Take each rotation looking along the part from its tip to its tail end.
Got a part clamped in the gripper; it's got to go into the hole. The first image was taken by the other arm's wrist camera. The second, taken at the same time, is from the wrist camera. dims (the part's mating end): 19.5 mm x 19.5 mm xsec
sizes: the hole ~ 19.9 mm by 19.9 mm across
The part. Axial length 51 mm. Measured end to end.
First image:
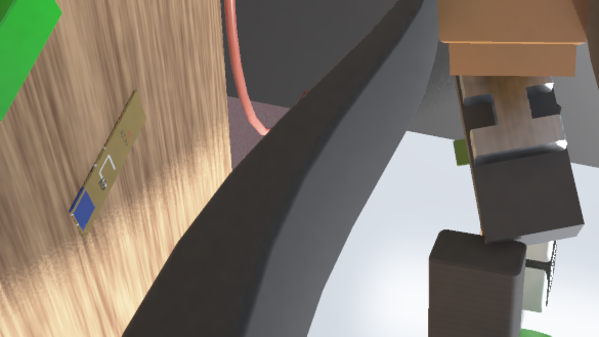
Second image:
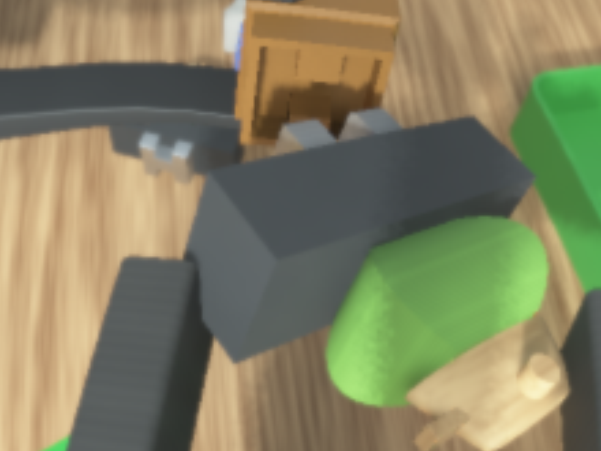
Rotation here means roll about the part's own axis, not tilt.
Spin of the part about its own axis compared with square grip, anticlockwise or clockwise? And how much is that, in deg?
anticlockwise, 26°
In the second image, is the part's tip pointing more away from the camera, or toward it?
away
